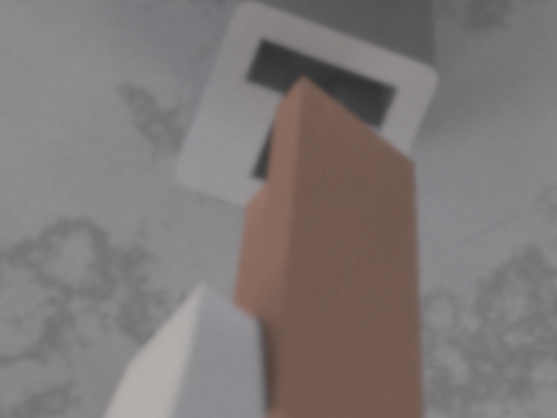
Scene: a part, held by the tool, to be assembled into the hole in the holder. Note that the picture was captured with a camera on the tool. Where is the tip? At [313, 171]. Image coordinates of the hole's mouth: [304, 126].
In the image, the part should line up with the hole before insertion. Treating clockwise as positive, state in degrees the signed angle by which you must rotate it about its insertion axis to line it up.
-18.6°

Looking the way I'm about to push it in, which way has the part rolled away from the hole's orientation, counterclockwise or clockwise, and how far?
Clockwise, 18.6°.

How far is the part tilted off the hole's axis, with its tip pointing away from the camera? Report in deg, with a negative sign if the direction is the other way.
0.7

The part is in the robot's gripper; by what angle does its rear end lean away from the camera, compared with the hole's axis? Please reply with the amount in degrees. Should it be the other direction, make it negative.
-0.7

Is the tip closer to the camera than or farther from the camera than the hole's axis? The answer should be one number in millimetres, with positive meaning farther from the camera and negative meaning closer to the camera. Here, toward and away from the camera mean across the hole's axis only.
-1.0

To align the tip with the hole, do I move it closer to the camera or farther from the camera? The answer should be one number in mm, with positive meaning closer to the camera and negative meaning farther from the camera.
-1.0

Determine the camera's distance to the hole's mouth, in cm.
26.1 cm

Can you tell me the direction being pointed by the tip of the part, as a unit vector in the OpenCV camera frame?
[0.00, -0.48, 0.88]

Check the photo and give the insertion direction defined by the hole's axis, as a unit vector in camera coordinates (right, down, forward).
[0.00, -0.49, 0.87]

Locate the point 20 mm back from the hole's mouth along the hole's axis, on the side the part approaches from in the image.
[298, 195]

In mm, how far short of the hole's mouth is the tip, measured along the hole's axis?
15.1 mm

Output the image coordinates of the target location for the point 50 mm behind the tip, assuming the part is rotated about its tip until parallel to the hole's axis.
[297, 384]

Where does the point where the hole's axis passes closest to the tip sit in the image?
[300, 177]

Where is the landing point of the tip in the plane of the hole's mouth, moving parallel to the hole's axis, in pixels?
[317, 120]
